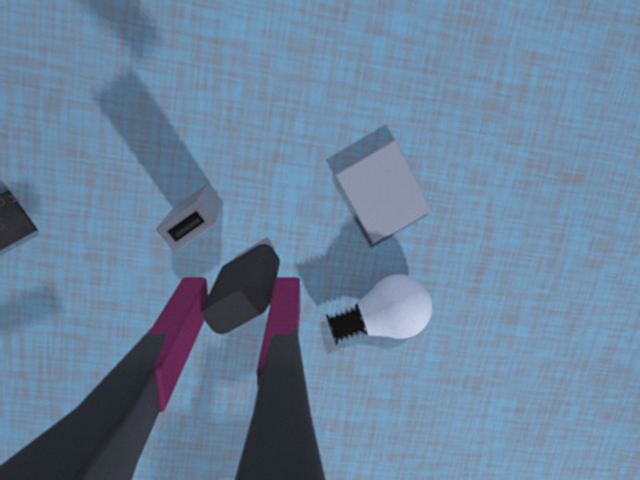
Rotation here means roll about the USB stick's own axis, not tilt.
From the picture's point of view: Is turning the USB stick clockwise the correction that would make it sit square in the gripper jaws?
Yes
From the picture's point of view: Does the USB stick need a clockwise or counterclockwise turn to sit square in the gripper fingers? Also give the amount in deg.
Clockwise, 31°
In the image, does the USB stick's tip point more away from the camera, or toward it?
Away
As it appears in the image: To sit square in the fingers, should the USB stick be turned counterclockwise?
No
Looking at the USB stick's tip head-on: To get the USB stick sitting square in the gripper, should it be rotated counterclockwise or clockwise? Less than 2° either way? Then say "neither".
Counterclockwise
